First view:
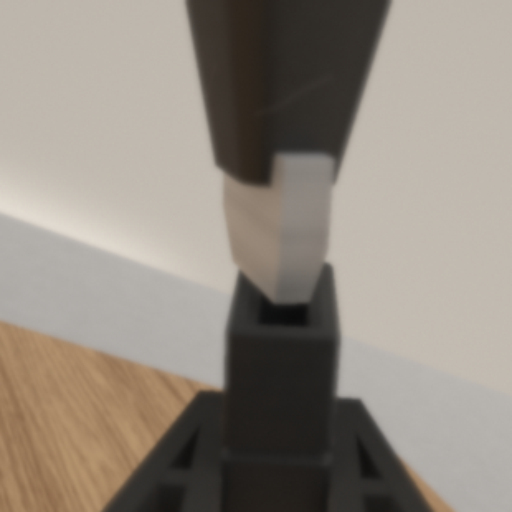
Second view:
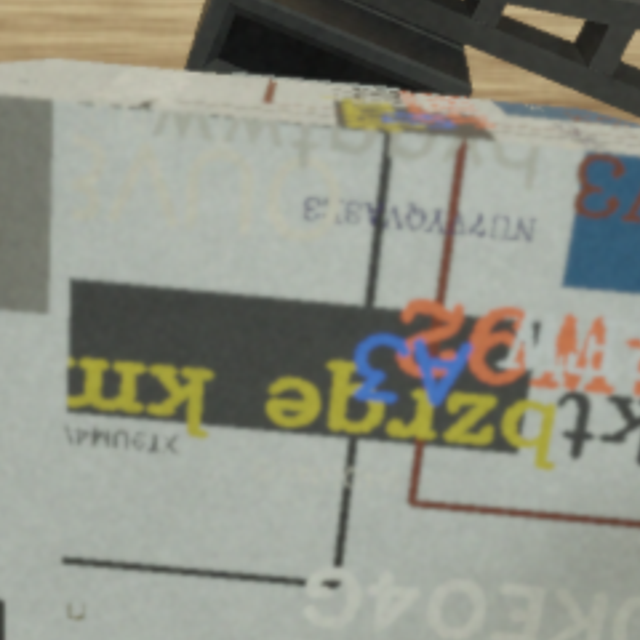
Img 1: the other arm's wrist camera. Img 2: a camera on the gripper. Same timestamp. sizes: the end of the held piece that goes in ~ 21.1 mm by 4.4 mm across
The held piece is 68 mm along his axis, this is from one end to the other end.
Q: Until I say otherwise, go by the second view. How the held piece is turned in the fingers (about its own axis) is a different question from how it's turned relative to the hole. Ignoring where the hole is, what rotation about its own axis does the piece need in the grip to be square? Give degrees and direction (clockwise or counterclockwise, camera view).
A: 3° counterclockwise
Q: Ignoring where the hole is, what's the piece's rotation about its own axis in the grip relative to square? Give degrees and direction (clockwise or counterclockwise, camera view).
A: 3° clockwise
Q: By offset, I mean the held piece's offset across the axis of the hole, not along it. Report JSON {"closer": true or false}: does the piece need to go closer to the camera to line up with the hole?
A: {"closer": true}
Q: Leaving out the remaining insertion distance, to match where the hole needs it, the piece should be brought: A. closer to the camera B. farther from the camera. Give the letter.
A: A
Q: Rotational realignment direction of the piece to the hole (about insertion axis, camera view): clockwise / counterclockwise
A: clockwise
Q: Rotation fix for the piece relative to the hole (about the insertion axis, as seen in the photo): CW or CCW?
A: CW
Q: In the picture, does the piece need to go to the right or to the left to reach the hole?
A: It needs to go to the right.
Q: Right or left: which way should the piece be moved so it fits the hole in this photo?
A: right
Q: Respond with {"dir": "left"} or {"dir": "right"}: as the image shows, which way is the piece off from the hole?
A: {"dir": "left"}
